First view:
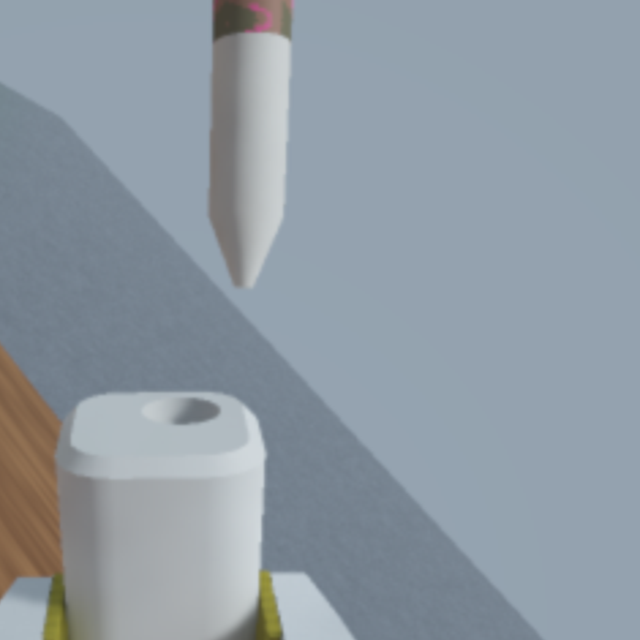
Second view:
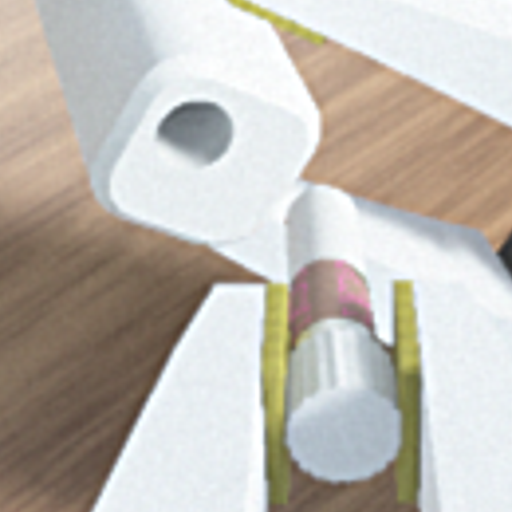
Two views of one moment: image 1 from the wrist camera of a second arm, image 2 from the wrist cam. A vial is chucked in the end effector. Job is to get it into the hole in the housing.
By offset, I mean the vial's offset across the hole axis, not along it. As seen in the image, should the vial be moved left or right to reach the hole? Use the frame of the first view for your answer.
Left
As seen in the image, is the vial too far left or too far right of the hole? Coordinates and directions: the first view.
Too far right
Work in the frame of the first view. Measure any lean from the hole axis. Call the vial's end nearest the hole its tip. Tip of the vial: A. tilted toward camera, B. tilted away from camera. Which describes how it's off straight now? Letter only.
A
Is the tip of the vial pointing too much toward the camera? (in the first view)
Yes
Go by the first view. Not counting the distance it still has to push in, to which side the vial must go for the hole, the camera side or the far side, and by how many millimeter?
To the far side, 9 mm.
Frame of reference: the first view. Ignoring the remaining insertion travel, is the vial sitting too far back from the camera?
No.
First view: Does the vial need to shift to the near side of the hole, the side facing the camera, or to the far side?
far
